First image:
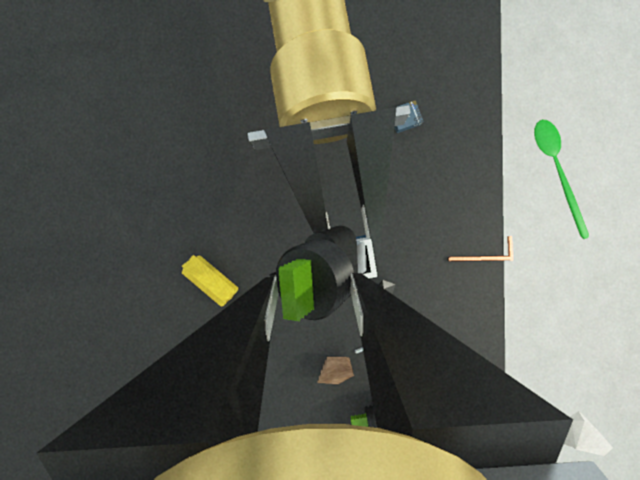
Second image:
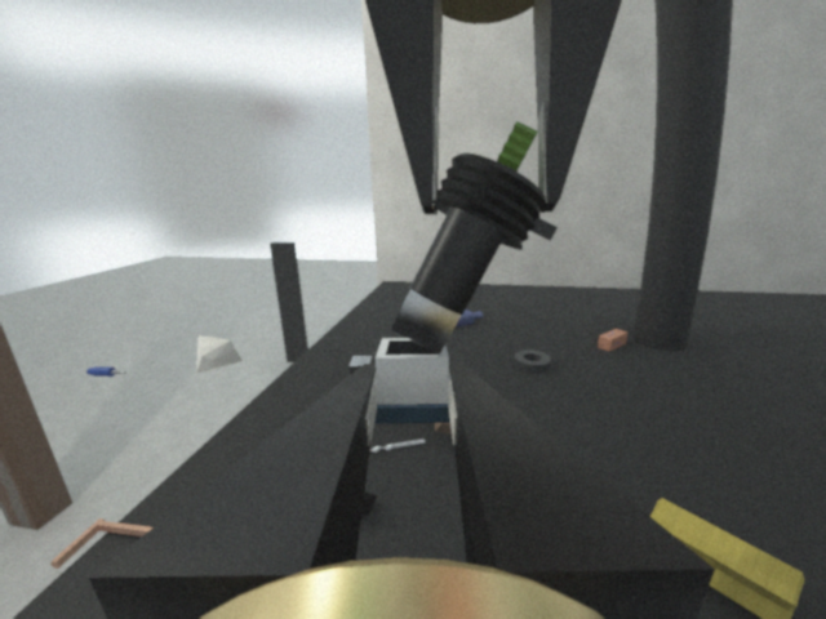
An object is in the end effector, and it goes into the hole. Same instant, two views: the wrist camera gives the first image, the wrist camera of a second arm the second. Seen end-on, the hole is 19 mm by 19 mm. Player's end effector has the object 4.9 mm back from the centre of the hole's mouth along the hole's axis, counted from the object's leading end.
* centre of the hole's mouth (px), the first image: [355, 261]
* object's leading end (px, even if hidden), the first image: [351, 255]
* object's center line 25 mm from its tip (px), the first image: [336, 264]
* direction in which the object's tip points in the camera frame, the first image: [0.43, -0.19, 0.89]
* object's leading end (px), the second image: [417, 337]
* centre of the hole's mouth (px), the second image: [412, 347]
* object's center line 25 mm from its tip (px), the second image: [450, 275]
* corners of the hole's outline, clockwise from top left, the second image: [389, 340], [436, 340], [439, 354], [385, 355]
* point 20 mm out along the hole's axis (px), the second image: [411, 294]
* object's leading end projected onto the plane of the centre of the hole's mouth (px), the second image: [418, 351]
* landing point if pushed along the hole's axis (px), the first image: [350, 254]
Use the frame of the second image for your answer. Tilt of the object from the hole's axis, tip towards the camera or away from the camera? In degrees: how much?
2 degrees towards
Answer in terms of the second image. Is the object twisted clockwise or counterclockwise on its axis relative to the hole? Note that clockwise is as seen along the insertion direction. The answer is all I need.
clockwise
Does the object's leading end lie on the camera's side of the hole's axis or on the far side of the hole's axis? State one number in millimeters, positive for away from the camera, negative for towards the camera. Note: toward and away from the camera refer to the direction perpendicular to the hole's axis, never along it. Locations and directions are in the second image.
-5
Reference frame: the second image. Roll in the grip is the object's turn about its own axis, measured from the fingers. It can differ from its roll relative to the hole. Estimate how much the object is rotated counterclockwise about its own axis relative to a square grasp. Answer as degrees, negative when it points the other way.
1
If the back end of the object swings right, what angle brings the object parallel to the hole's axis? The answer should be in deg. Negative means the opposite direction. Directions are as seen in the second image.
-28
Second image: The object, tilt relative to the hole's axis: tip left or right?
left
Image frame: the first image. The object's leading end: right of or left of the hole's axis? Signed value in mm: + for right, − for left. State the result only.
-3
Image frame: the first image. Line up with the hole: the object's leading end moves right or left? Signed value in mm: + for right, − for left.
3
